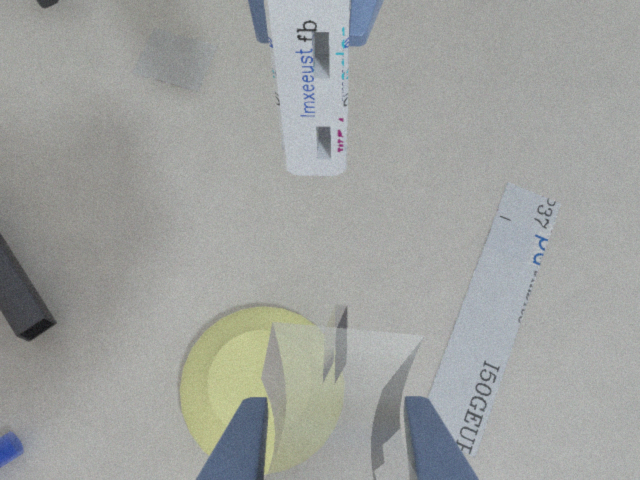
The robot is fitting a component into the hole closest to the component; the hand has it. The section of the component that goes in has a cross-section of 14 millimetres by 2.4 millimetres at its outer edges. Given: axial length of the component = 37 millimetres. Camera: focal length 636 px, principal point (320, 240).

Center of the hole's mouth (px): (321, 56)
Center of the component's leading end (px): (335, 317)
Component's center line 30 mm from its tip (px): (331, 470)
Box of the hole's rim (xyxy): [311, 31, 329, 78]
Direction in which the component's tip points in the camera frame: [0.04, -0.87, 0.50]
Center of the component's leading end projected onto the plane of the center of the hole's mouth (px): (343, 65)
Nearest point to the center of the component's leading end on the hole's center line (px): (307, 310)
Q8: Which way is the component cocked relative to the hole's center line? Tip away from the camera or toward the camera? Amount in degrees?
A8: 0°
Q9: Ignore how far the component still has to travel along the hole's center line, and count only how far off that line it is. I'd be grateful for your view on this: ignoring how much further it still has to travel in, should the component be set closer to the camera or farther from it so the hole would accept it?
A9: closer
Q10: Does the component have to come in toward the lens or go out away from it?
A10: in
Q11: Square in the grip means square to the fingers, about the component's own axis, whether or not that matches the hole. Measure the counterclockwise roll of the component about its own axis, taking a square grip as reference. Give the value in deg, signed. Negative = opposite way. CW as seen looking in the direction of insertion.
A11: -10
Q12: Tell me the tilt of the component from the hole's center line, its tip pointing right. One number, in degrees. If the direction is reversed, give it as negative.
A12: 0
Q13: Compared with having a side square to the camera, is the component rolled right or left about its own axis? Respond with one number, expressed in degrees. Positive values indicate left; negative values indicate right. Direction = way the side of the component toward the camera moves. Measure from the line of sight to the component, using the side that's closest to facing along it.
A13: -9
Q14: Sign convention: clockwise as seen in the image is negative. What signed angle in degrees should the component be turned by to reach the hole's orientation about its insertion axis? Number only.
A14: 10
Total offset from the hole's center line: 6.5 mm
